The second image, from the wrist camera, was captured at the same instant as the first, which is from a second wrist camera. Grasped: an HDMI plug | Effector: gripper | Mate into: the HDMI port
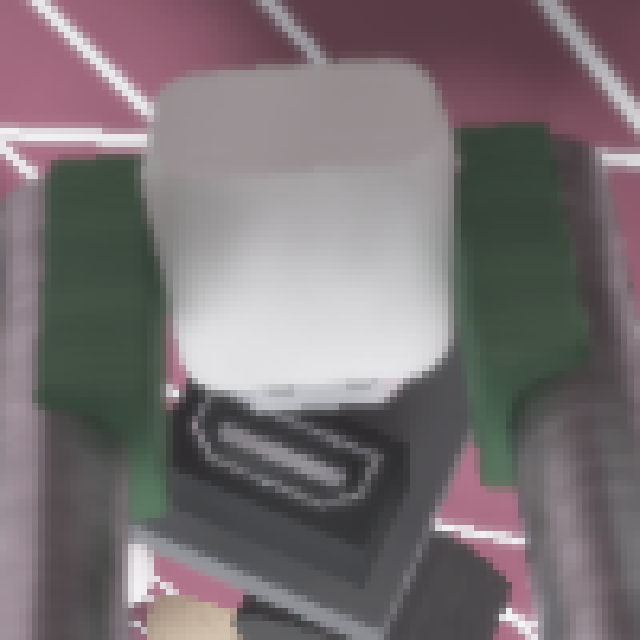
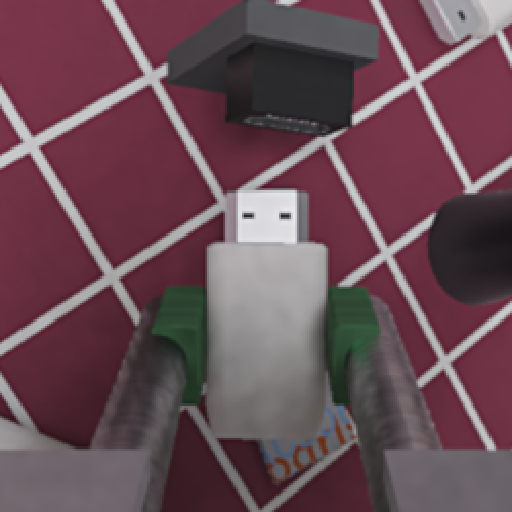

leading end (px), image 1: (319, 381)
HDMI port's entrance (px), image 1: (280, 451)
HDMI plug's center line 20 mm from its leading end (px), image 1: (309, 270)
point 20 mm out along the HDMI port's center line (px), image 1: (272, 362)
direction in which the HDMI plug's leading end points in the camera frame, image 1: [0.02, 0.48, 0.88]
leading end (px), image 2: (266, 192)
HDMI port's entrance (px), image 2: (289, 124)
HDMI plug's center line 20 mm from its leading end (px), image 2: (266, 309)
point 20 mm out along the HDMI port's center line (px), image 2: (286, 241)
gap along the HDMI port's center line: 1.1 cm
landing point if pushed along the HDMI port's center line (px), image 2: (268, 126)
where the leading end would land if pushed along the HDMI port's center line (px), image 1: (321, 430)
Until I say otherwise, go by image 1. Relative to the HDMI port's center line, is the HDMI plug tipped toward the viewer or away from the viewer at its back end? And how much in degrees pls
2° away
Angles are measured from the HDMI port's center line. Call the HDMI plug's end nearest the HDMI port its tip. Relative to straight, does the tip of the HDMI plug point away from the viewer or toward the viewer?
toward
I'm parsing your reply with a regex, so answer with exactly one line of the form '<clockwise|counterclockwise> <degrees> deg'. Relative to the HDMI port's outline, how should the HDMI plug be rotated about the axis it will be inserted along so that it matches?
clockwise 28 deg
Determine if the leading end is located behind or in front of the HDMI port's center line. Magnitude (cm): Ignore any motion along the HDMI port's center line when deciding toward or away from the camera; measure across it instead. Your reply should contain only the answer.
0.2 cm behind
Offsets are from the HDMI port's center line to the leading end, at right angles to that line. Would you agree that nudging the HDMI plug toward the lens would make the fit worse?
No
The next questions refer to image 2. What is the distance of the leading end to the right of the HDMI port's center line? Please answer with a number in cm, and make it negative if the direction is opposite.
-0.4
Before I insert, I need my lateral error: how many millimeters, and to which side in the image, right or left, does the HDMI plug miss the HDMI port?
4 mm, left
